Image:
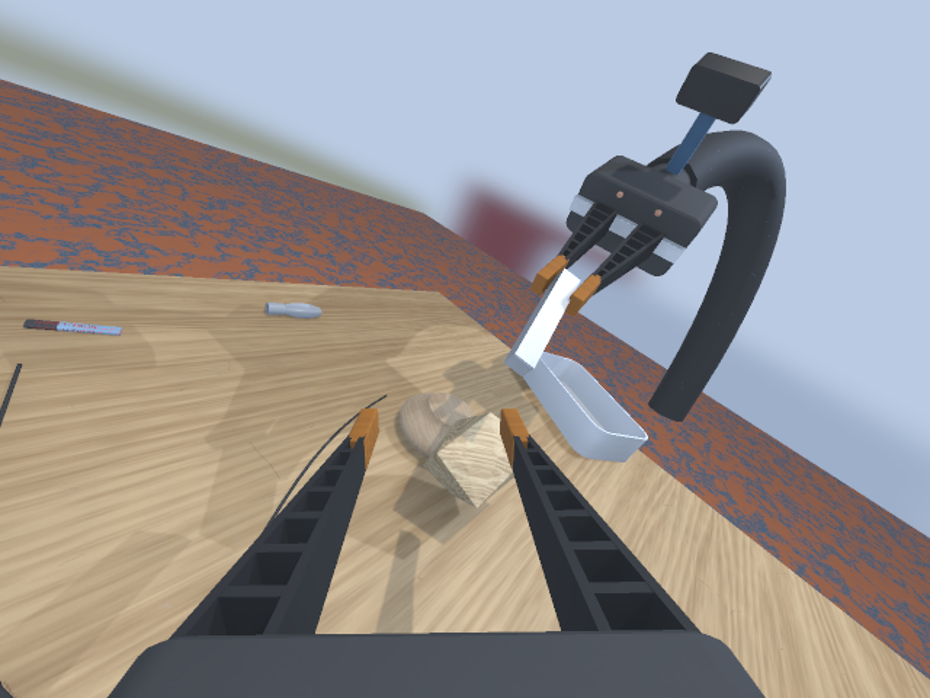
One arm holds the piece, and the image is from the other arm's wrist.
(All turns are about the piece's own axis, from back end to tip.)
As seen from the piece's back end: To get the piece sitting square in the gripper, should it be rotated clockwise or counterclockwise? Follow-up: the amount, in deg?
clockwise, 18°

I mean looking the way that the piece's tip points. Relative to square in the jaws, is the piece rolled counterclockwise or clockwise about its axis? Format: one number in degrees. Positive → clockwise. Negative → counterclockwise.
-18
